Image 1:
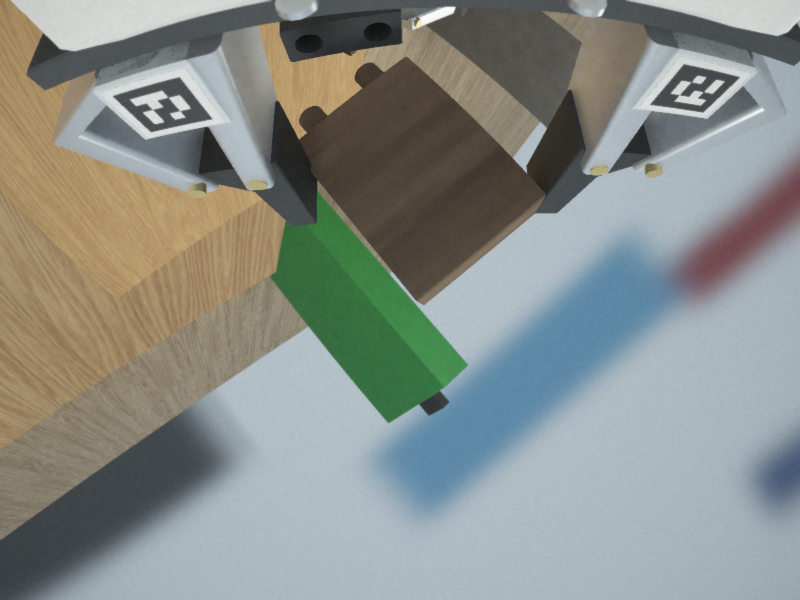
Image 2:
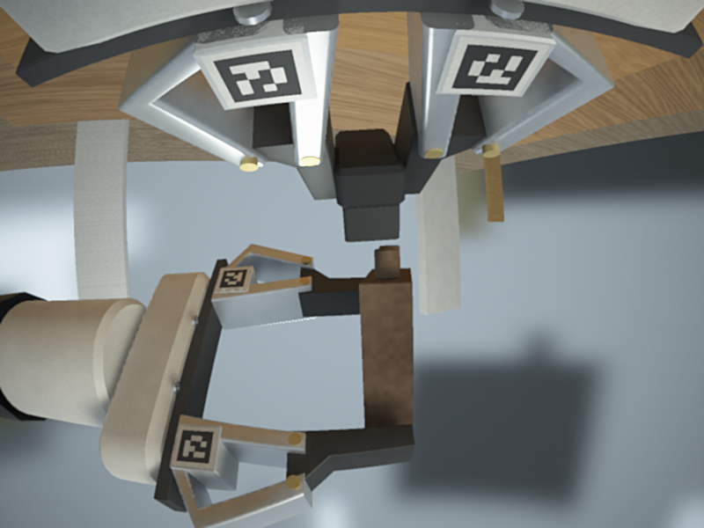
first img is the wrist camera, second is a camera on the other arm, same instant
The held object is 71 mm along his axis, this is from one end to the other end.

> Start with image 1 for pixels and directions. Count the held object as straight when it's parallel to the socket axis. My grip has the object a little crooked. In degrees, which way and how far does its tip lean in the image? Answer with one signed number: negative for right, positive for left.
30°
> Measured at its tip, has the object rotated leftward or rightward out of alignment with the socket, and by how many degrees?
Leftward, 30°
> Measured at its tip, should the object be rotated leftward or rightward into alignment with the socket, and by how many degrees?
Rightward, 30°
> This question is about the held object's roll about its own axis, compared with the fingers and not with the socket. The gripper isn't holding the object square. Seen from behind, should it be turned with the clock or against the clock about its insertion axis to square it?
It should be turned with the clock.
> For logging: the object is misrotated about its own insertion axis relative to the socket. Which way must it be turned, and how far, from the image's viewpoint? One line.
clockwise 8 degrees
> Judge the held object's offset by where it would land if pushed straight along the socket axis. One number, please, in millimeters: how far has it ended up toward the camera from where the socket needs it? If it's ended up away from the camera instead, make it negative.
-7.7 mm
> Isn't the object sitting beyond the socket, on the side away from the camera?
Yes
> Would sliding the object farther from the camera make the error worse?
Yes
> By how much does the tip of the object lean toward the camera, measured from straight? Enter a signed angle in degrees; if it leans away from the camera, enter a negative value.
-4°
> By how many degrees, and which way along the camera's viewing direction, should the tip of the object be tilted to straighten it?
4° toward the camera
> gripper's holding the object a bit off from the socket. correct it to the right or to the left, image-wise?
to the right
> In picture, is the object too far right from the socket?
No
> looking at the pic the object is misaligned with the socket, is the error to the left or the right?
to the left
